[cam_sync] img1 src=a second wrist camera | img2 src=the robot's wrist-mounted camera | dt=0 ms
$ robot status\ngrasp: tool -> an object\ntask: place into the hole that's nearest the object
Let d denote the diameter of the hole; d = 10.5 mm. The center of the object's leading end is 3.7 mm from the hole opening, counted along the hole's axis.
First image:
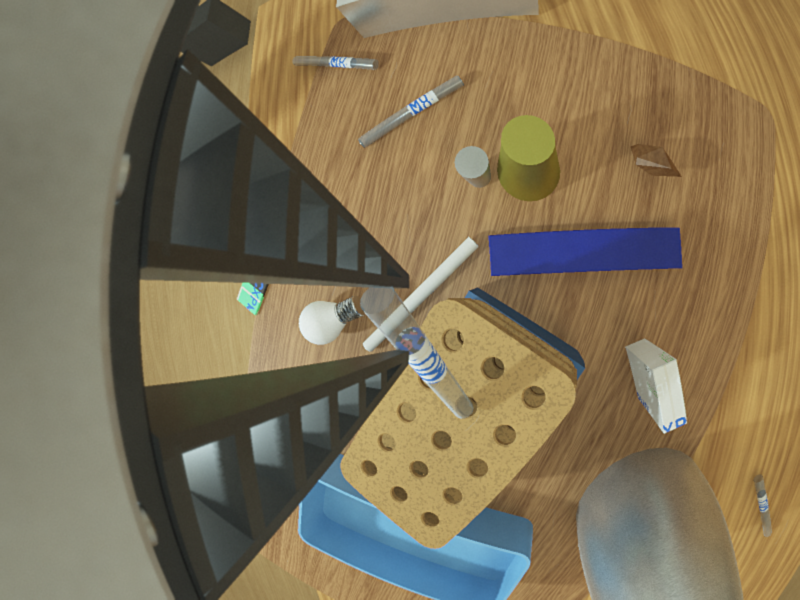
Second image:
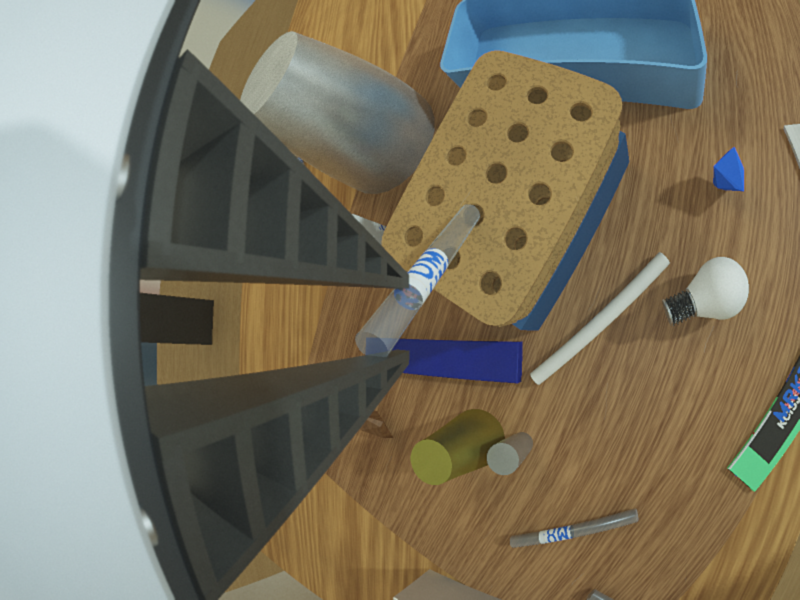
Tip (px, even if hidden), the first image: (463, 409)
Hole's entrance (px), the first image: (466, 407)
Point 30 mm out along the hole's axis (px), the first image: (443, 427)
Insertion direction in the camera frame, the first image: [0.48, -0.01, 0.88]
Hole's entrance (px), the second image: (472, 215)
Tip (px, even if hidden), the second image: (470, 213)
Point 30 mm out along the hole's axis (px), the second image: (447, 198)
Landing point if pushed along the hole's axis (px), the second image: (472, 215)
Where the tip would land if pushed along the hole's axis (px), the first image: (466, 407)

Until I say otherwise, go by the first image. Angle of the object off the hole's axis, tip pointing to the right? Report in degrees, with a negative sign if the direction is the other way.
0

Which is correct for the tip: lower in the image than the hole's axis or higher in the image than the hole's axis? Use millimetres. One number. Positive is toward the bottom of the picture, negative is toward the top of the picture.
0.1

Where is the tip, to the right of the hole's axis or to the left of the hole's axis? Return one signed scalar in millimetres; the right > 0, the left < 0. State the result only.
-0.1

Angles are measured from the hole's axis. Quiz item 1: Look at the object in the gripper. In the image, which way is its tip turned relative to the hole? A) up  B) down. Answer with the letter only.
B

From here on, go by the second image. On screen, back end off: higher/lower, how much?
Lower, 34°

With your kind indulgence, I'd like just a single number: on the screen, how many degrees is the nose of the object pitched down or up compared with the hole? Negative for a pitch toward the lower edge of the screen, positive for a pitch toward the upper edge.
+34°

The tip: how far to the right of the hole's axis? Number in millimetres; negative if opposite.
0.1
